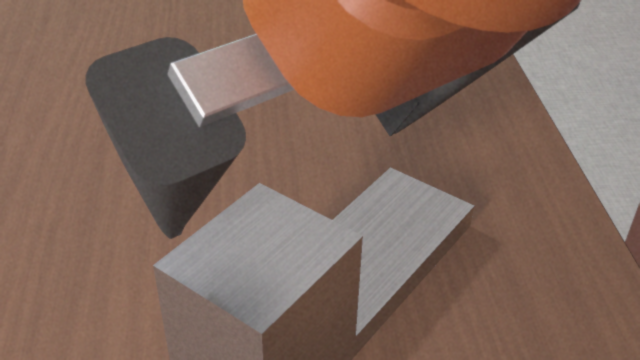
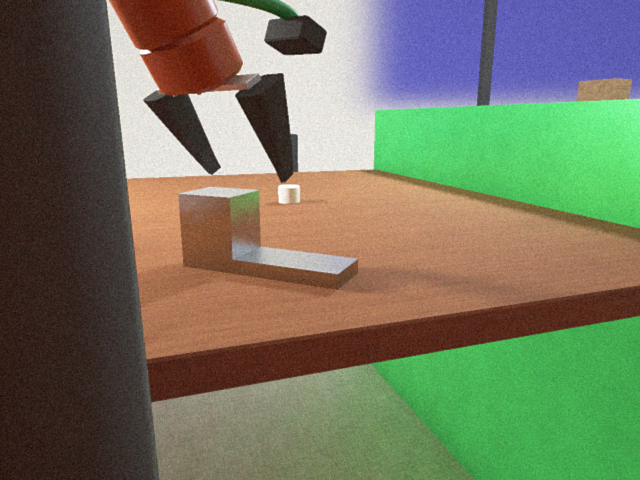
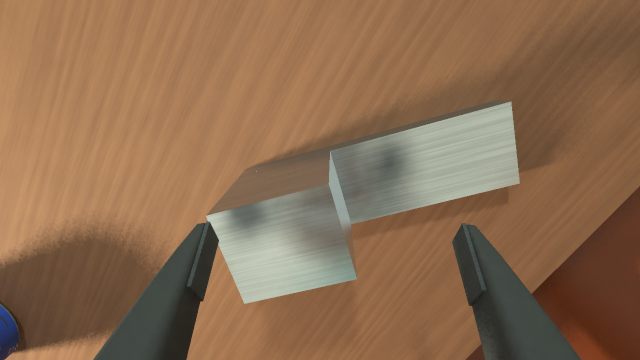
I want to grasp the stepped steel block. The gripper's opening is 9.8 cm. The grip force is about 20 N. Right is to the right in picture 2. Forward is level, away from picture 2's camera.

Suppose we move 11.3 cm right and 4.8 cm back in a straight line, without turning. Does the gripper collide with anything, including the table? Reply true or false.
false
